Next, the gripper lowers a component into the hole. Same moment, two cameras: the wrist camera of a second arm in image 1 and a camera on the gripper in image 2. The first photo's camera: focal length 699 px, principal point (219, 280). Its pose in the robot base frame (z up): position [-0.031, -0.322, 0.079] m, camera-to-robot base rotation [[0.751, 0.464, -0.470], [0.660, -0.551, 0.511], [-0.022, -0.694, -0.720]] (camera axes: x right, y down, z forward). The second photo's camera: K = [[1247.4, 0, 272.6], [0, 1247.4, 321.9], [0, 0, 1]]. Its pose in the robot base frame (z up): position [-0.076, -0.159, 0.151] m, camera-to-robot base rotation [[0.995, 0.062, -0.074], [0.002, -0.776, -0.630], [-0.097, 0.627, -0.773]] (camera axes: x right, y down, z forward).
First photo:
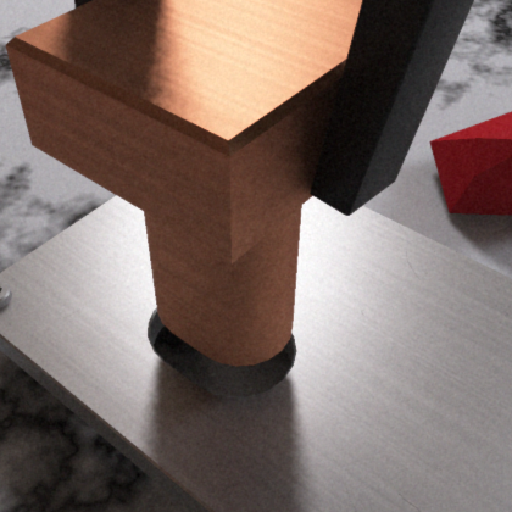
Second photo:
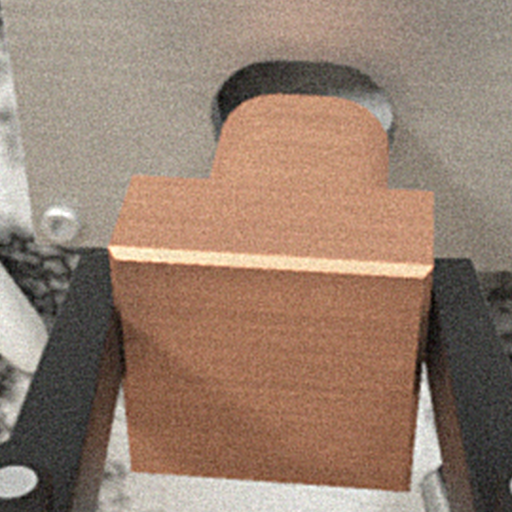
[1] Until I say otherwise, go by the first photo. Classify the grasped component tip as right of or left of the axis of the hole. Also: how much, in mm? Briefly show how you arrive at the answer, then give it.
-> Tip at (223, 313), hole at (220, 337)
Gap along the axis ≈ 7.5 mm
Pushed straight in, it lands at (224, 339)
Its miss has a component of 3.6 px right
Scale that way ≈ 5.3 px/mm
Offset = 3.6 / 5.3 = 0.7 mm
Answer: right, 0.7 mm
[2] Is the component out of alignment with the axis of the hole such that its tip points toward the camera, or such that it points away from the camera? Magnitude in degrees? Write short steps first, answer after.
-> If it were straight, the component would be seen about 41° from end-on
It's seen about 41° from end-on
Its rear end leans 41 - 41 = 0°
Answer: 0°
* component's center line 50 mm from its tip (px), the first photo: (215, 58)
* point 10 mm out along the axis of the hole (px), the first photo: (219, 301)
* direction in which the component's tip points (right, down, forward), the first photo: [0.03, 0.69, 0.72]
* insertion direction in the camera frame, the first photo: [0.02, 0.69, 0.72]
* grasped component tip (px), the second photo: (304, 148)
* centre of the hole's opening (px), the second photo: (302, 124)
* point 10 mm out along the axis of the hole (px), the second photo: (296, 156)
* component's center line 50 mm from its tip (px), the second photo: (272, 359)
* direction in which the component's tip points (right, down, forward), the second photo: [0.10, -0.63, 0.77]
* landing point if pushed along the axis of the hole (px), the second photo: (307, 124)
